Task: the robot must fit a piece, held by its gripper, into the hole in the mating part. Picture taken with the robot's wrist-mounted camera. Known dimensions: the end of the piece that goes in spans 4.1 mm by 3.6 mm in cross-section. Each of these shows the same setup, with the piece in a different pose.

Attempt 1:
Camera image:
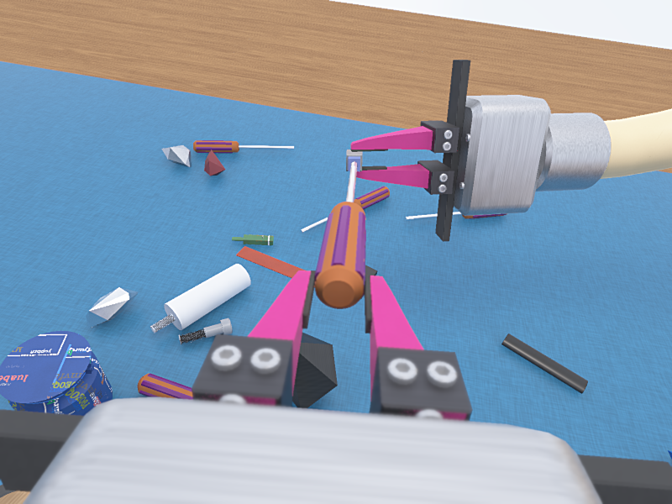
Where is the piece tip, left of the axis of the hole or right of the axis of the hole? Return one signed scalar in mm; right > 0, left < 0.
+0.2
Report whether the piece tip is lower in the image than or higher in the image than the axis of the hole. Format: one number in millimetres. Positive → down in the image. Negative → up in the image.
-4.1
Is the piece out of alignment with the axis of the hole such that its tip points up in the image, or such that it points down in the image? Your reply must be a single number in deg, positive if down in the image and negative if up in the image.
-3
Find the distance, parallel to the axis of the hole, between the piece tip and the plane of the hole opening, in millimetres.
Can't tell exactly from nearly end-on: probably 0 to 23 mm. A look from the side would help.

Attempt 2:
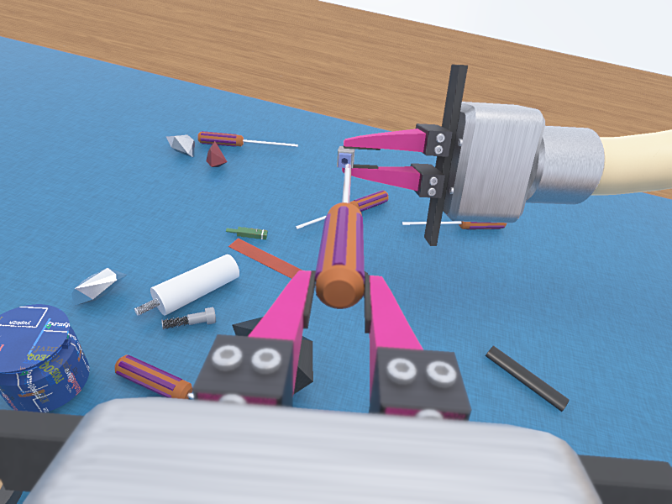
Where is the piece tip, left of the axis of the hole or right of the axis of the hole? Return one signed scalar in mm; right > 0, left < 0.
+3.6
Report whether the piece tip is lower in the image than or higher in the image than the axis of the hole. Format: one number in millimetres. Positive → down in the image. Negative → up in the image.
-0.1
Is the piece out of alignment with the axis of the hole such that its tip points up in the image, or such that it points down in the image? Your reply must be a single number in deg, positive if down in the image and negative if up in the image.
-4
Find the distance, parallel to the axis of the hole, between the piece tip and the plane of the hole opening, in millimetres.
Can't tell exactly from nearly end-on: probably 0 to 24 mm. A look from the side would help.

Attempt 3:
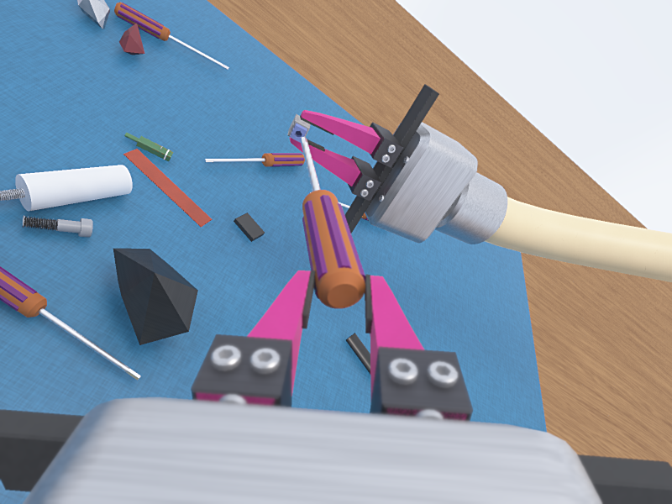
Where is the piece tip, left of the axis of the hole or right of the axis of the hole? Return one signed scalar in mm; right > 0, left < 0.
+3.7
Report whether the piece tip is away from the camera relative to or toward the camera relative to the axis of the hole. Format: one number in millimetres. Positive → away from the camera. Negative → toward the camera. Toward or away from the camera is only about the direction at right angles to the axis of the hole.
-2.5
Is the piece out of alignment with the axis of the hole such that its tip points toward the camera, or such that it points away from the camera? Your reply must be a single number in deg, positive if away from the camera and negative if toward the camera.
-3
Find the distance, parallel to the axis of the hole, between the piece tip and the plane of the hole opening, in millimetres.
19.2 mm

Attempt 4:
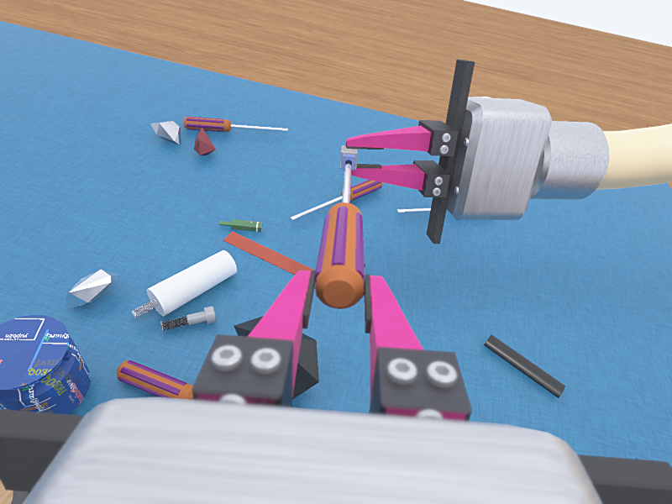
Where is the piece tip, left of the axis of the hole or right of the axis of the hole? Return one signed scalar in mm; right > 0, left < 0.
0.0
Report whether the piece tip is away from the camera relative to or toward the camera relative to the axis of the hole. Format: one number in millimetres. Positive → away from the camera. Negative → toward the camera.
0.0
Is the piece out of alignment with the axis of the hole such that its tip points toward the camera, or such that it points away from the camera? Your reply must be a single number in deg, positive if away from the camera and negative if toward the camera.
0
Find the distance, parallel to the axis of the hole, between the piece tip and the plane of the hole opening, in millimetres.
7.9 mm

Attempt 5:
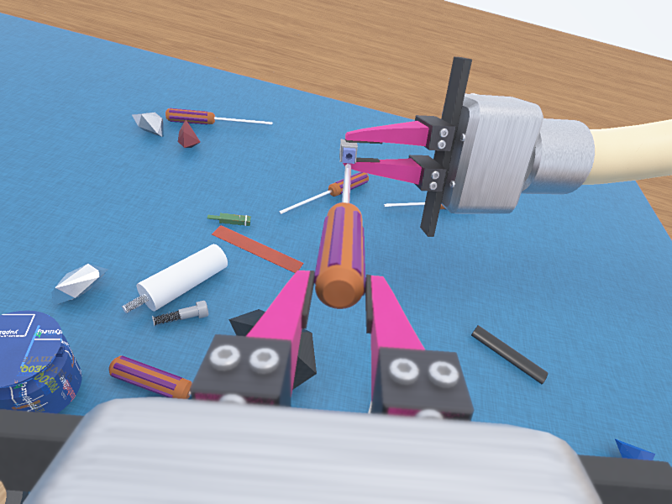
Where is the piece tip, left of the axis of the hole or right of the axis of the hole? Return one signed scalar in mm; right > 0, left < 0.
-1.4
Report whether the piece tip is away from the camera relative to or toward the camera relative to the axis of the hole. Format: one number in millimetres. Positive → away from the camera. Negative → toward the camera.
+2.6
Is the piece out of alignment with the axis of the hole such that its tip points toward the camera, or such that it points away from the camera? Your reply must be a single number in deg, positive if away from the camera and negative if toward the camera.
+1
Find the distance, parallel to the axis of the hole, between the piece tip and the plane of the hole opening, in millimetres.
13.3 mm
